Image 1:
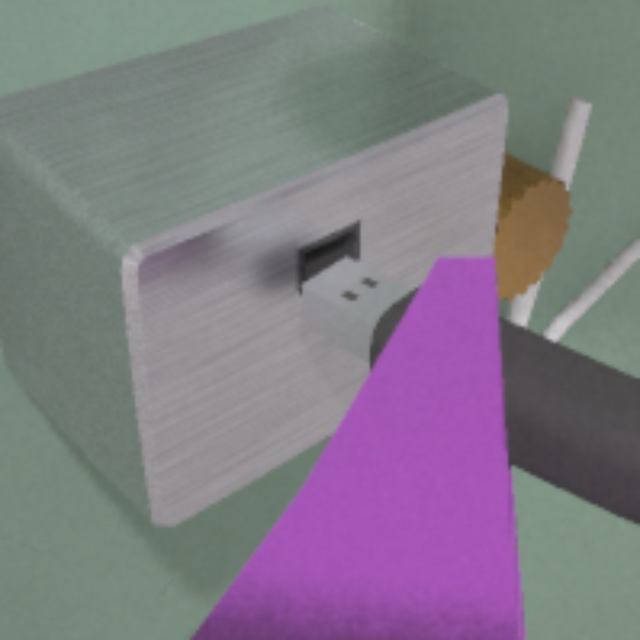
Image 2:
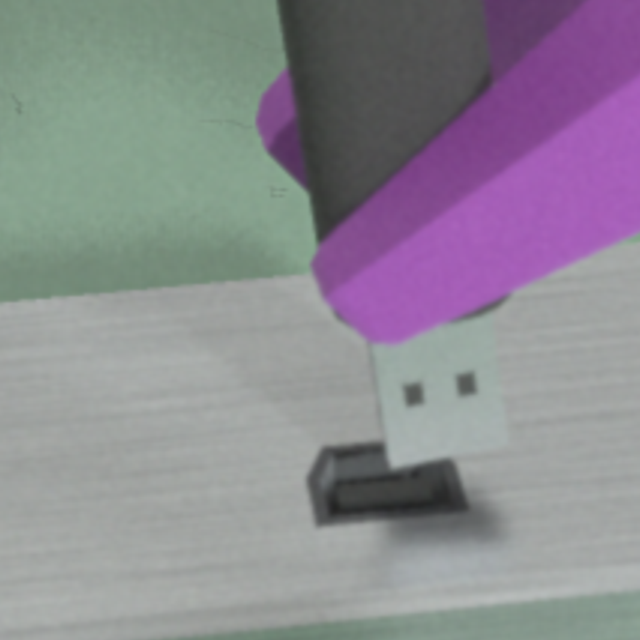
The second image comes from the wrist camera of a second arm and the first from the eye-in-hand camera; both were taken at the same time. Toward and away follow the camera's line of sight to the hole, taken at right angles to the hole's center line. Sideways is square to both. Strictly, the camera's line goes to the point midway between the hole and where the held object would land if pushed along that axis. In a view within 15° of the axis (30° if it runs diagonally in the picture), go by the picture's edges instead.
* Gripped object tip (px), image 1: [323, 294]
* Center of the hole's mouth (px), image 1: [328, 266]
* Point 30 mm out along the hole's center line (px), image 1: [516, 388]
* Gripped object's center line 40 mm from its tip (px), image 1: [617, 442]
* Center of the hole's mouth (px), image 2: [383, 480]
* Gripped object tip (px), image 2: [440, 429]
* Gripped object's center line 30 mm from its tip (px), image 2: [384, 38]
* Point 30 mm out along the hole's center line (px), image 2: [370, 84]
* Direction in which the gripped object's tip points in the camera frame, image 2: [0.14, 0.83, 0.54]
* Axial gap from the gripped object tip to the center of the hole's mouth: 0.0035 m
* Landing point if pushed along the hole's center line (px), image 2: [441, 472]
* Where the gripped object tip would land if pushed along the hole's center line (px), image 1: [304, 280]

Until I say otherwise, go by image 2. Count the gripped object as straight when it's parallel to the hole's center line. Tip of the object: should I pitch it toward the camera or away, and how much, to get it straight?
Toward, 2°

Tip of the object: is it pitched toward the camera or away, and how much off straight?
Away, 2°

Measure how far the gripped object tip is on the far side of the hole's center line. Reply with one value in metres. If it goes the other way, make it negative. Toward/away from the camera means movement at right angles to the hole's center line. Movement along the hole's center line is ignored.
0.0008

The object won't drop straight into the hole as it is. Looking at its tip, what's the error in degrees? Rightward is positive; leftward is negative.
+6°

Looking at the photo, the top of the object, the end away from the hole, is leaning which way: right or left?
left

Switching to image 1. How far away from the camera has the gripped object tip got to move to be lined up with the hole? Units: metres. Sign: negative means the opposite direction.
0.0026

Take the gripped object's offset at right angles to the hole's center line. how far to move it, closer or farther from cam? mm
farther, 2.6 mm
